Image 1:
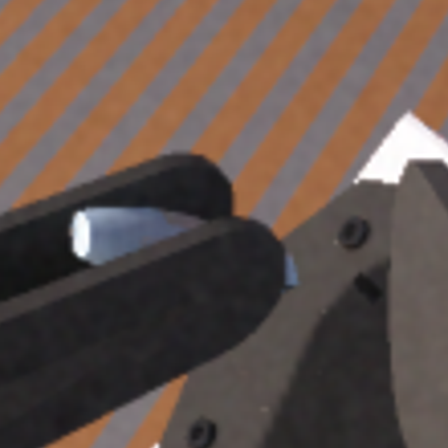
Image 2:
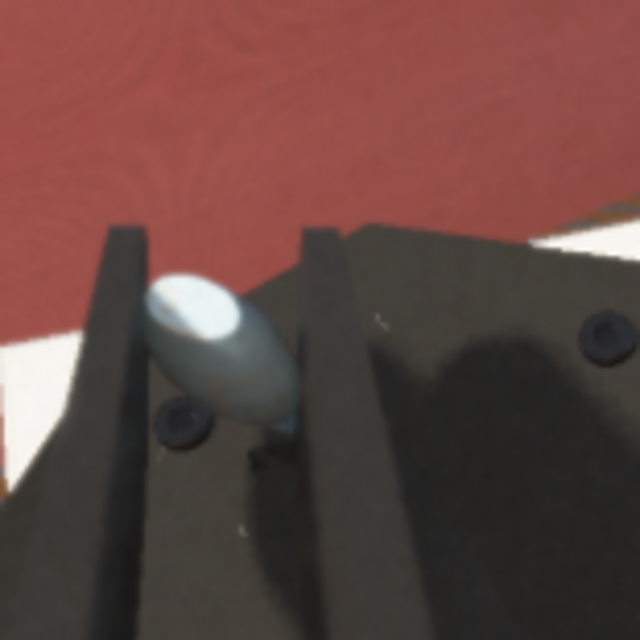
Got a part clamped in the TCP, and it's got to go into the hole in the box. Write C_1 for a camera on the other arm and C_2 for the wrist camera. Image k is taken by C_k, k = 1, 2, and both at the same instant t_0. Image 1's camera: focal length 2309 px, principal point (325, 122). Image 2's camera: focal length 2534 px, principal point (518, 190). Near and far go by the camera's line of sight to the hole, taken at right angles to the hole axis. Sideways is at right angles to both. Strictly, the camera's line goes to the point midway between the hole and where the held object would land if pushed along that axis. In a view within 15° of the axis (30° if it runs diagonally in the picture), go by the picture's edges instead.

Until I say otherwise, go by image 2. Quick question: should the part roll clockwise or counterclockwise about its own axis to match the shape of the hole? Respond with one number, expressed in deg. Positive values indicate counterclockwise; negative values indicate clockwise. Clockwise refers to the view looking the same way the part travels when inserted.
30.8

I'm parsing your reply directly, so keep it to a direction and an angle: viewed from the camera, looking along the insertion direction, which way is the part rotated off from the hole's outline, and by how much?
clockwise 30.8°

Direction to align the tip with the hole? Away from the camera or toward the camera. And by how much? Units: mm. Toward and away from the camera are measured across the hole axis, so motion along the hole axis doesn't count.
Away, 2.8 mm

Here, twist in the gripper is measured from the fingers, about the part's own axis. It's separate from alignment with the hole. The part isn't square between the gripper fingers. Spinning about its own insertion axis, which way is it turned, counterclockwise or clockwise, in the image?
clockwise

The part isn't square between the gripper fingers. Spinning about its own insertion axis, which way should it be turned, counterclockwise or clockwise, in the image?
counterclockwise

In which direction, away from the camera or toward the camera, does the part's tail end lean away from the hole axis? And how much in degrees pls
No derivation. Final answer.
Toward, 16.8 deg
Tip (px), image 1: (292, 271)
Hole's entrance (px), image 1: (366, 287)
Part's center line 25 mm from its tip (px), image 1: (105, 238)
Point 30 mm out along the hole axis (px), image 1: (191, 180)
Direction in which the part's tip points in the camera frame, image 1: [0.79, 0.18, 0.59]
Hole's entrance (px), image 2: (287, 453)
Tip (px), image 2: (262, 415)
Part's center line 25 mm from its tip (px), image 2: (201, 321)
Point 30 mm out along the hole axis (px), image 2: (202, 216)
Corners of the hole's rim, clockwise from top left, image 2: (247, 449), (323, 434), (327, 457), (250, 472)
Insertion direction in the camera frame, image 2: [0.09, 0.56, 0.82]
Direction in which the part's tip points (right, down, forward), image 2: [0.04, 0.30, 0.95]
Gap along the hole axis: 10.5 mm
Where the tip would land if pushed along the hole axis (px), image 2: (289, 489)
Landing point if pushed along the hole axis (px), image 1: (351, 306)

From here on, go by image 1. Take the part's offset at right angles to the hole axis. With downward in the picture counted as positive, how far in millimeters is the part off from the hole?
+2.8 mm

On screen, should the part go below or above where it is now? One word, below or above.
above
